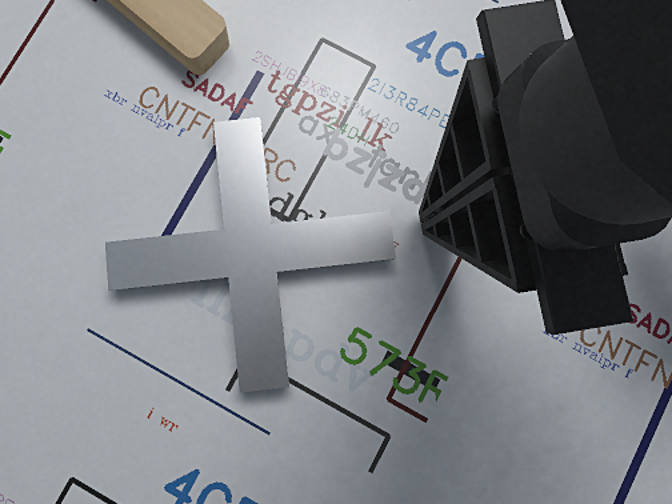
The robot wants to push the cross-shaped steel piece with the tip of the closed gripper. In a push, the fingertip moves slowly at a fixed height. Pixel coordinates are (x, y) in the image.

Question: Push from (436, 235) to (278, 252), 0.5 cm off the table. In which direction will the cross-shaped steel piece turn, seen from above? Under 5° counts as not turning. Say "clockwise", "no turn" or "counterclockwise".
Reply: no turn
